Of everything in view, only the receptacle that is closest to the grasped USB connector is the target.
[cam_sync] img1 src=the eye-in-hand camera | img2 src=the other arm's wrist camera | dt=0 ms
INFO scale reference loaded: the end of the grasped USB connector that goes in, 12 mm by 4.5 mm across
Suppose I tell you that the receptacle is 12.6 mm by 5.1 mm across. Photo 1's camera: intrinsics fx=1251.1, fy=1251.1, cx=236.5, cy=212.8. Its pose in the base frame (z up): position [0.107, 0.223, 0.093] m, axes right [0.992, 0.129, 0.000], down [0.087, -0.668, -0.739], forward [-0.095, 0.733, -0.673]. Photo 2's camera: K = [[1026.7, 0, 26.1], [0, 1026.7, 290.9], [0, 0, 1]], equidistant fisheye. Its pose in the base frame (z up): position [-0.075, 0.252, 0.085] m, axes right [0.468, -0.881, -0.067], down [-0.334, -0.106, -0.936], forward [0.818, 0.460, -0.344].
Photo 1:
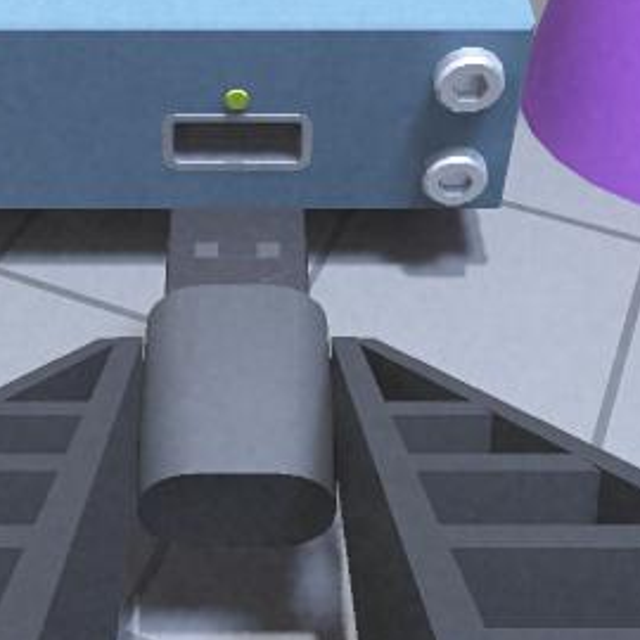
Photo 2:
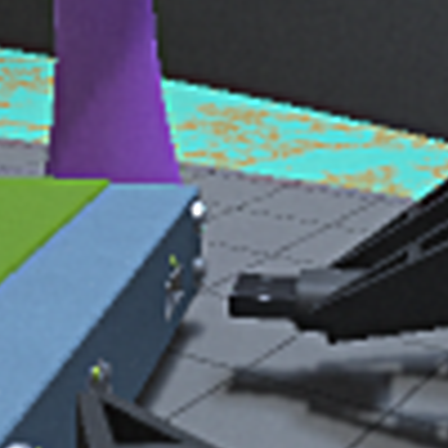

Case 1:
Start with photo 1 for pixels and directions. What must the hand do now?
It's lined up and straight, so guide it straight in.

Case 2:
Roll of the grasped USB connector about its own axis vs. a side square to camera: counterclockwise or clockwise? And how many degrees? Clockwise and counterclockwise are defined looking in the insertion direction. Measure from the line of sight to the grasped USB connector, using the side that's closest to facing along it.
0 degrees
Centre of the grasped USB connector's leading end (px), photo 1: (237, 224)
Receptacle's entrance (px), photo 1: (236, 142)
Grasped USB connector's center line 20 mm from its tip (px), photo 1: (237, 398)
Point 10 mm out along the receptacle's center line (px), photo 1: (236, 212)
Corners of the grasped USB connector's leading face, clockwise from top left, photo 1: (169, 205), (305, 205), (303, 242), (171, 242)
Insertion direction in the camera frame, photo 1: [0.00, -0.67, 0.74]
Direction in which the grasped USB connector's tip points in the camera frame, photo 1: [0.00, -0.67, 0.74]
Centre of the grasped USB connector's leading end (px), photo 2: (234, 294)
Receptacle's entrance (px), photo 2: (173, 290)
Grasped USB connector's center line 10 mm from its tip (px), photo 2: (287, 298)
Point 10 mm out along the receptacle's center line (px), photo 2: (225, 294)
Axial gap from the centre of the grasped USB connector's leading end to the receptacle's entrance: 11.6 mm
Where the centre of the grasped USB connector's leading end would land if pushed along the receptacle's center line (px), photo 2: (173, 290)
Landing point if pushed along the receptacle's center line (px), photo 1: (237, 142)
